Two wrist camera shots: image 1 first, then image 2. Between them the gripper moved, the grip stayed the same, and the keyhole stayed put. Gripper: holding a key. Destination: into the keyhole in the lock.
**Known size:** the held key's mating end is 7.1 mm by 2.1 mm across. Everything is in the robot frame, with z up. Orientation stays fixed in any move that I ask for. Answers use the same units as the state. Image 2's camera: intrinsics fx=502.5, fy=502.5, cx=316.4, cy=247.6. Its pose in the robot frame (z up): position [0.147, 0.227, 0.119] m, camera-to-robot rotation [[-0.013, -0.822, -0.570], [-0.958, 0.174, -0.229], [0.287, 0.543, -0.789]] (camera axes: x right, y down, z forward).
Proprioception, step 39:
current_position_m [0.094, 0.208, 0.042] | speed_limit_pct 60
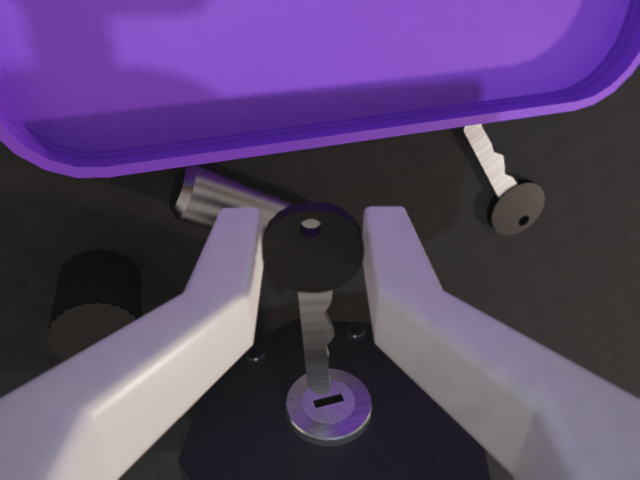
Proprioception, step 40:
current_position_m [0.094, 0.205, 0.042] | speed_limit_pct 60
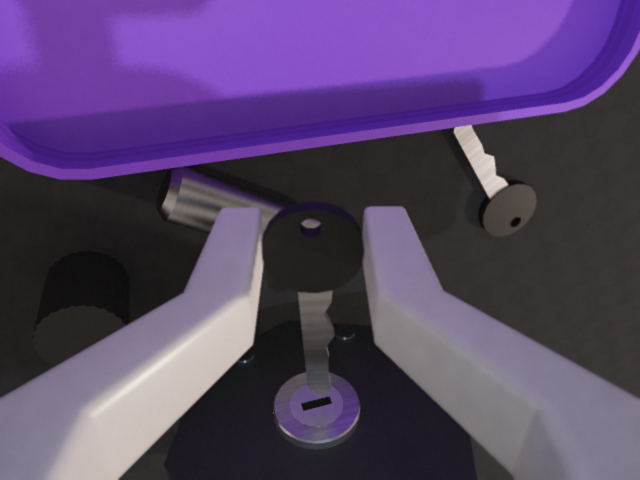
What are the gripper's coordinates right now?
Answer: [0.094, 0.205, 0.042]

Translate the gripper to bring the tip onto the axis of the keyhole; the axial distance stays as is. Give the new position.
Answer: [0.094, 0.206, 0.040]
